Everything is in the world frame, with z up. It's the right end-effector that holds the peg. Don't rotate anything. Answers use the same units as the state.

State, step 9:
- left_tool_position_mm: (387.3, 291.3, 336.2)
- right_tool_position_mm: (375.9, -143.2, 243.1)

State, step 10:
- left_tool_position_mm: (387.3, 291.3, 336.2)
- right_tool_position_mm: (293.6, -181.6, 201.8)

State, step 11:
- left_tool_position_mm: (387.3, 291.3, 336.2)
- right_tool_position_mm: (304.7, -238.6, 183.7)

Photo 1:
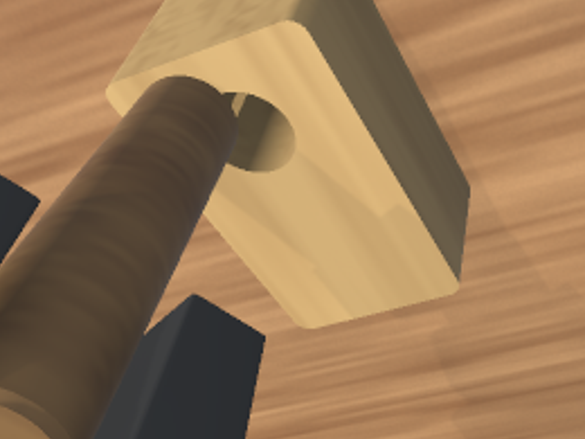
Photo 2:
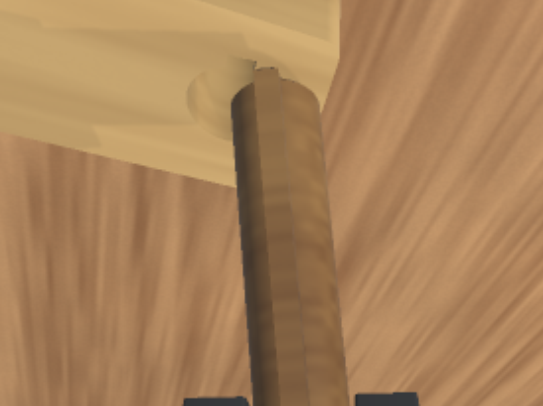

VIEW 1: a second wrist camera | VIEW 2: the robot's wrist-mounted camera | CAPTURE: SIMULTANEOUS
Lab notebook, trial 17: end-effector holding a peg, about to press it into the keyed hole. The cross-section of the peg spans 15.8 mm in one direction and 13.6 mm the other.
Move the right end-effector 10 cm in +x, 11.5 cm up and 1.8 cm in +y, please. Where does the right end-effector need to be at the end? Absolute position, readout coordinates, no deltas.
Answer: (404.7, -220.6, 298.7)
